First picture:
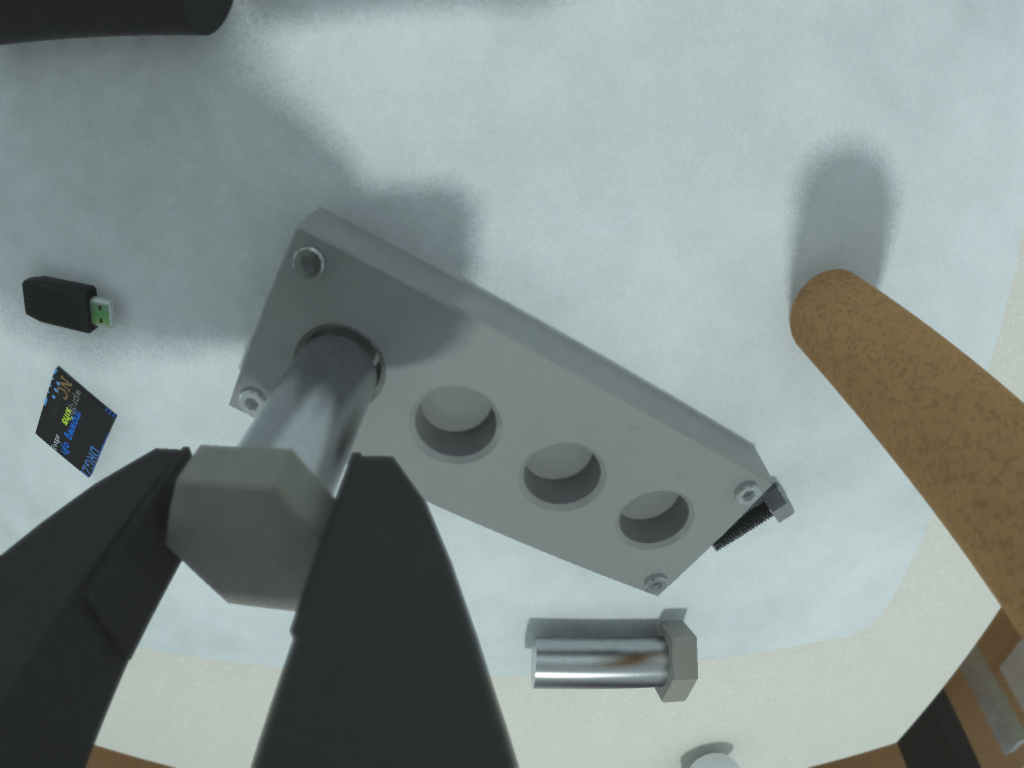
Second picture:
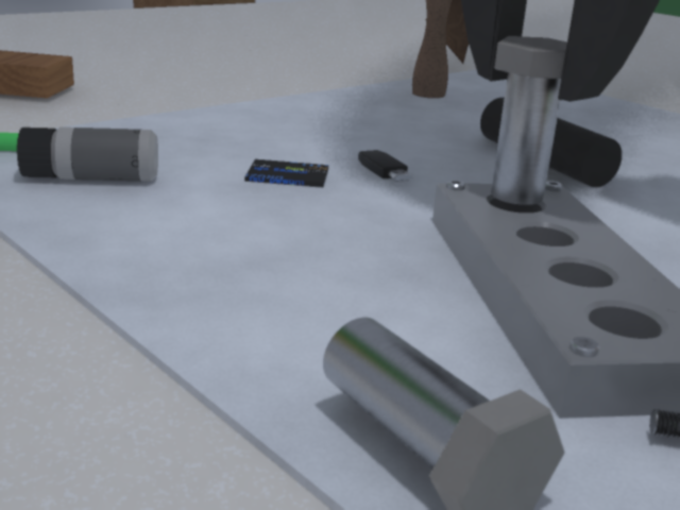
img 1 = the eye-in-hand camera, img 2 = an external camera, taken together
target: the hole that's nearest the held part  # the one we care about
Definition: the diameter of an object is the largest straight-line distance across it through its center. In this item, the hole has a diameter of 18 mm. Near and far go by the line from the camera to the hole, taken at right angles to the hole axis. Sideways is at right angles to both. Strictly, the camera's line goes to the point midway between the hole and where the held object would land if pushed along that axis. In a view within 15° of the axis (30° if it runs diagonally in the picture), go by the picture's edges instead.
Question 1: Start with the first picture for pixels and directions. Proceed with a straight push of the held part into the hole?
Yes. It's lined up and straight, so slide it straight in.

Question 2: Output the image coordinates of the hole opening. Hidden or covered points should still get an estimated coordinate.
(338, 368)

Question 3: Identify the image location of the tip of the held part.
(335, 374)

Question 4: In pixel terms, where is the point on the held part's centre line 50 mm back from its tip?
(249, 547)

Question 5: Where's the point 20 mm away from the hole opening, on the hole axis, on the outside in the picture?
(311, 420)

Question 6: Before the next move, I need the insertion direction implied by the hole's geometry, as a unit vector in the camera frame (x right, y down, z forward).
[0.00, -0.49, 0.87]

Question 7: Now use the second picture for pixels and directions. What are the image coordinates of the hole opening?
(516, 202)

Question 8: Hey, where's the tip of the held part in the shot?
(517, 195)

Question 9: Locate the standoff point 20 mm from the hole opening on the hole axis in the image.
(524, 146)

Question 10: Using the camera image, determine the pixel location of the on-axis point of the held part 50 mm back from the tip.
(540, 47)

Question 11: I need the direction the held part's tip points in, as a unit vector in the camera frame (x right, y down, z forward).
[-0.06, 0.91, 0.41]

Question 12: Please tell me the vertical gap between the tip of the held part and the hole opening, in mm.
3 mm

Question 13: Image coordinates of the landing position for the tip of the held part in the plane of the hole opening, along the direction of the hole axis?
(515, 202)

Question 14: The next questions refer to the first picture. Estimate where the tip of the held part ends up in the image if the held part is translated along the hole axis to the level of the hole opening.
(338, 368)
